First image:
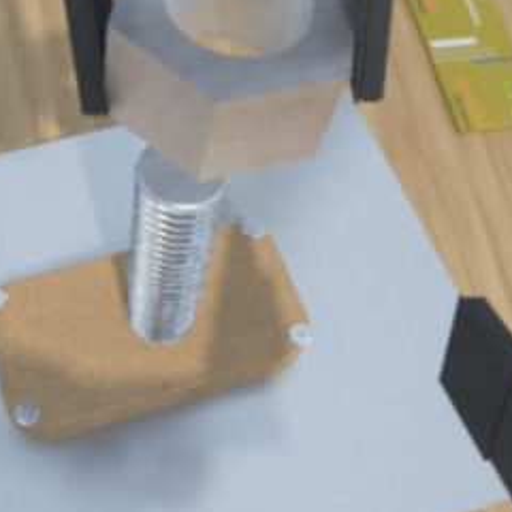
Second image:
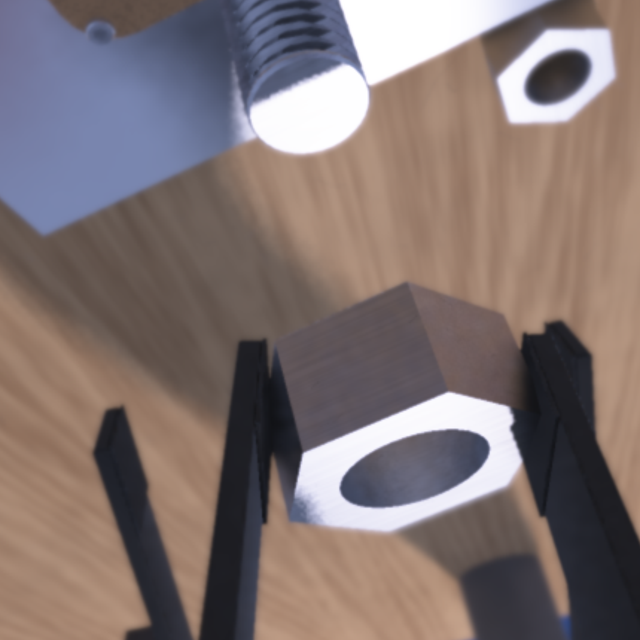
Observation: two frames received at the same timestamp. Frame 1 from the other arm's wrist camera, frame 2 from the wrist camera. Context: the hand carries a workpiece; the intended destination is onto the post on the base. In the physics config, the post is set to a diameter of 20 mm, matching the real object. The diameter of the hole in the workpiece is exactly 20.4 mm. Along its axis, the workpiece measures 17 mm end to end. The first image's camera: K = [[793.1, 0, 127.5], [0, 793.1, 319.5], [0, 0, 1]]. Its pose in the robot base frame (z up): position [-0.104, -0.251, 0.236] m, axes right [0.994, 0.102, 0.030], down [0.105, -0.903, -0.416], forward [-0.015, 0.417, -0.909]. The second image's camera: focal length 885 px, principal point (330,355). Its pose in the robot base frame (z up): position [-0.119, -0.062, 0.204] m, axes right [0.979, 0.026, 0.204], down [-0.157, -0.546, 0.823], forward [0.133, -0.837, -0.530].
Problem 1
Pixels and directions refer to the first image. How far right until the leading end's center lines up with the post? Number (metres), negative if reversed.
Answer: -0.0035
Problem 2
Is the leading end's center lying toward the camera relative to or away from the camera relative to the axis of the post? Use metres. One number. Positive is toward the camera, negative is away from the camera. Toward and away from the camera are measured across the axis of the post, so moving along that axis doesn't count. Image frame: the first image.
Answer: 0.0127
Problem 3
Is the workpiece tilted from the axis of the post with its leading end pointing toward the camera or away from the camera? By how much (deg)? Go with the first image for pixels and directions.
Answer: Toward, 2 degrees
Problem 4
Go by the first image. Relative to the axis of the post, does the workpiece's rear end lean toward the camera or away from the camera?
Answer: Away
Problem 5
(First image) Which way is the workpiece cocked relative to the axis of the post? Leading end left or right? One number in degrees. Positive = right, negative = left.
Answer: -2
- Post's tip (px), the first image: (183,168)
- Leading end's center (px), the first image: (218,88)
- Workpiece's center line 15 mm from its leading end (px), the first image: (236,11)
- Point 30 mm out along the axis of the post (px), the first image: (200,64)
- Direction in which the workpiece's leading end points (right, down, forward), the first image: [-0.06, 0.44, 0.90]
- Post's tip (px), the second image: (309,107)
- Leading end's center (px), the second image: (380,365)
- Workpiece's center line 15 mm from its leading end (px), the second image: (410,457)
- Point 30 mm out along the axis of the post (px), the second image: (352,259)
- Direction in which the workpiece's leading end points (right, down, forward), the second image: [-0.24, -0.80, 0.55]
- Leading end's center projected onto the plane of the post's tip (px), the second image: (324,167)
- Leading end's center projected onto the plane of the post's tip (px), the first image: (191,223)
